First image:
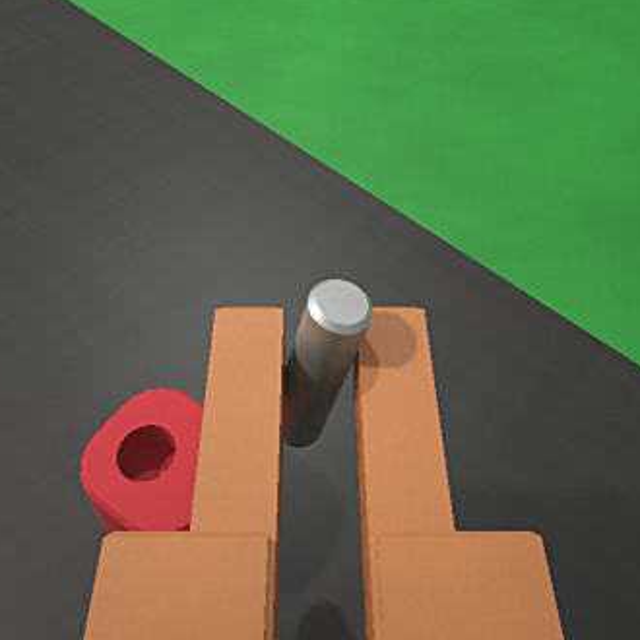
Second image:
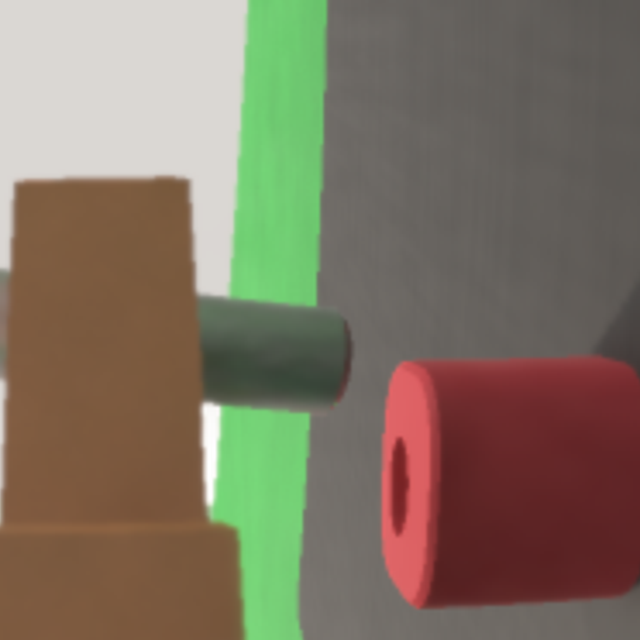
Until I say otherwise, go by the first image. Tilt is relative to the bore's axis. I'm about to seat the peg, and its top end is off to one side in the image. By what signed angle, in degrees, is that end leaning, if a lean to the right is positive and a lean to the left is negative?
11°
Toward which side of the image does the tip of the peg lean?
Left
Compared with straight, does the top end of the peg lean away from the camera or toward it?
toward
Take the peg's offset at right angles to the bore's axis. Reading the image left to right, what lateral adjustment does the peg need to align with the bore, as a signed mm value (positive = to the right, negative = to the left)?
-30 mm
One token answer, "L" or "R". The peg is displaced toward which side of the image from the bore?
R
